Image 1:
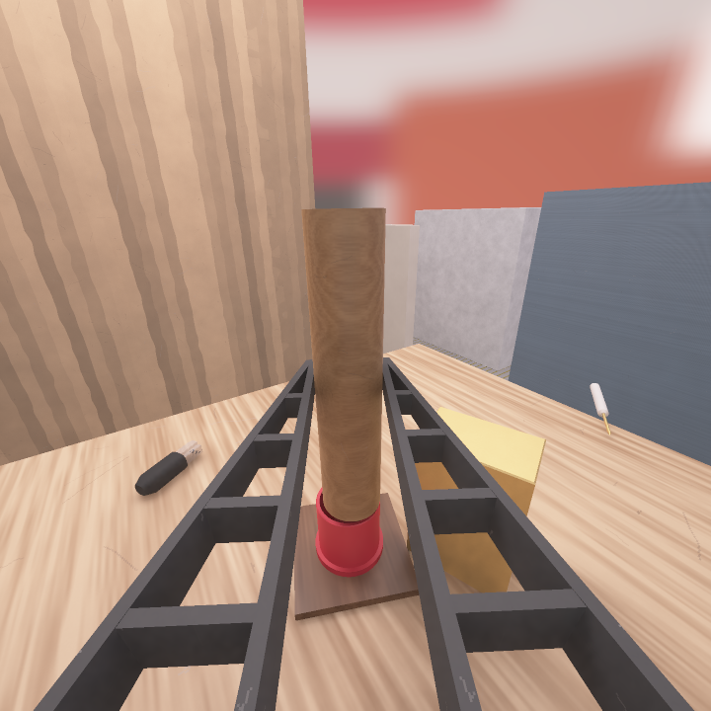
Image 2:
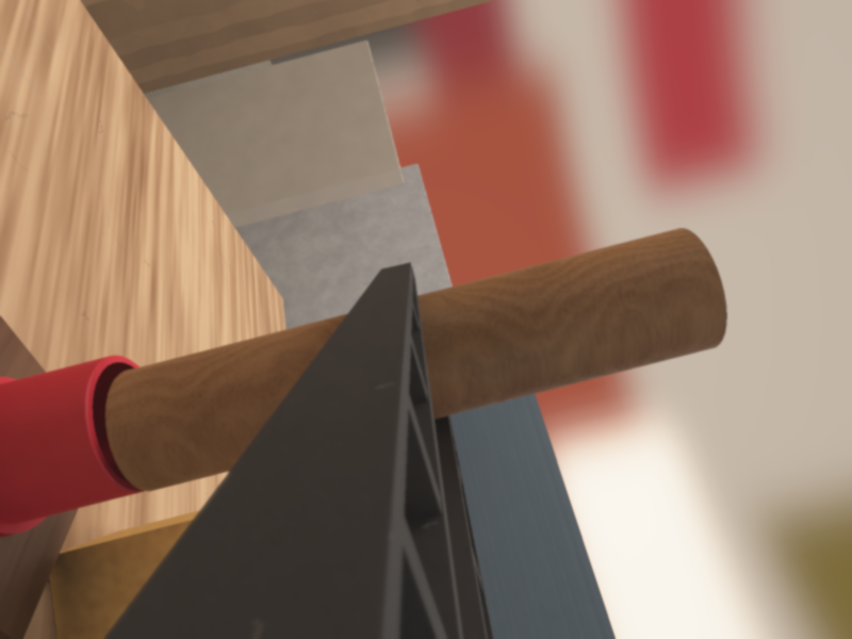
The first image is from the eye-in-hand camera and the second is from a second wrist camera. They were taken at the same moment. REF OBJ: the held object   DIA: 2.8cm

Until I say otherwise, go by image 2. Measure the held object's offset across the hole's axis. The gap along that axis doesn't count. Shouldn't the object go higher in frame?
Yes
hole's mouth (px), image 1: (348, 498)
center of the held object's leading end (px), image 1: (351, 496)
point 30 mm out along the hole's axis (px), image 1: (346, 450)
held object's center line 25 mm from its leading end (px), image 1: (350, 456)
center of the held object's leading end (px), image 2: (143, 429)
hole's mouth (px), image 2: (131, 422)
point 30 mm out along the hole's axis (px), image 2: (257, 389)
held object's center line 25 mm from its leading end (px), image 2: (248, 402)
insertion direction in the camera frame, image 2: [-0.97, 0.25, 0.02]
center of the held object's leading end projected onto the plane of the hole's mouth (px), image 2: (133, 432)
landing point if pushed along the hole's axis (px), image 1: (351, 500)
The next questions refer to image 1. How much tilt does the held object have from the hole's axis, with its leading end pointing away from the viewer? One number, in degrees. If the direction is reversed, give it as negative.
0
